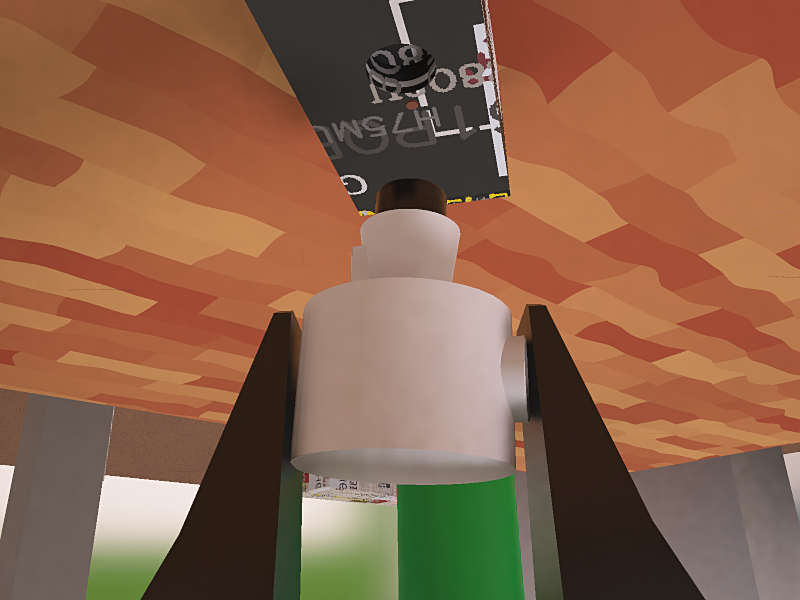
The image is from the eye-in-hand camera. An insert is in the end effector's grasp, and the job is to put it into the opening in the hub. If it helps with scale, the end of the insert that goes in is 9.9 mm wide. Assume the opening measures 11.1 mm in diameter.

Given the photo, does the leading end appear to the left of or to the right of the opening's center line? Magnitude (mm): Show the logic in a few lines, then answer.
Leading end at (411, 196), opening at (401, 69)
Gap along the axis ≈ 24.6 mm
Pushed straight in, it lands at (407, 59)
Its miss has a component of 6.3 px right
Scale that way ≈ 6.44 px/mm
Offset = 6.3 / 6.44 = 1.0 mm
Final answer: right, 1.0 mm
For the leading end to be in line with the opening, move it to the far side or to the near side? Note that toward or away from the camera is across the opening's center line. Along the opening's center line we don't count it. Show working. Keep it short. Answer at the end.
Leading end at (411, 196), opening at (401, 69)
Gap along the axis ≈ 24.6 mm
Pushed straight in, it lands at (407, 59)
Its miss has a component of 10.0 px to the near side
Scale that way ≈ 4.56 px/mm
Offset = 10.0 / 4.56 = 2.2 mm
Final answer: far side
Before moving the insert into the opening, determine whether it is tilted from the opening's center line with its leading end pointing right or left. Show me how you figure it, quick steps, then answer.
Leading end at (411, 196)
30 mm back along its center line: (404, 407)
If it were straight, that would be at (417, 405)
The difference has a component of 13.3 px left
At about 8.12 px/mm, that's 13.3 / 8.12 = 1.6 mm
Its tail end leans asin(1.6 / 30) = 3° that way, so its leading end points right
Final answer: right
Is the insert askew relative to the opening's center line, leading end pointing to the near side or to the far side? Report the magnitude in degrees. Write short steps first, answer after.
Leading end at (411, 196)
30 mm back along its center line: (404, 407)
If it were straight, that would be at (417, 405)
The difference has a component of 2.0 px to the far side
At about 2.18 px/mm, that's 2.0 / 2.18 = 0.9 mm
Its tail end leans asin(0.9 / 30) = 2° that way, so its leading end points to the near side
Final answer: near side, 2 deg
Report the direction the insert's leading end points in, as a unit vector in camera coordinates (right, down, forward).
[0.03, -0.93, 0.38]
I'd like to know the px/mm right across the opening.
6.4
